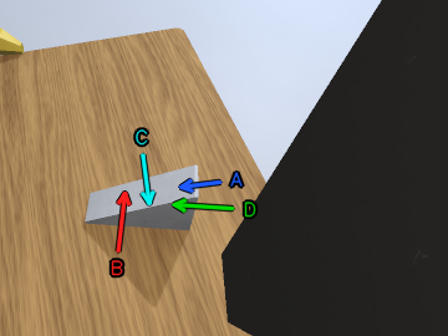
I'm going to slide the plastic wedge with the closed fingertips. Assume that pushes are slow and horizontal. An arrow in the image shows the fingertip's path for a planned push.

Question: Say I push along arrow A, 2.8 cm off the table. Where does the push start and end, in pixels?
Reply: From [219, 182] to [181, 187]

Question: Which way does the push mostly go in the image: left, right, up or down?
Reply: left

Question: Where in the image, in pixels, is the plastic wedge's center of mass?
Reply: [154, 202]

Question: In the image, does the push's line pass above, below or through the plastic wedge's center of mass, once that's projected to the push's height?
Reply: Through it

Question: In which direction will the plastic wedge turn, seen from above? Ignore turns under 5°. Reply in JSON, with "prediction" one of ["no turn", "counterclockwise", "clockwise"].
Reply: {"prediction": "no turn"}
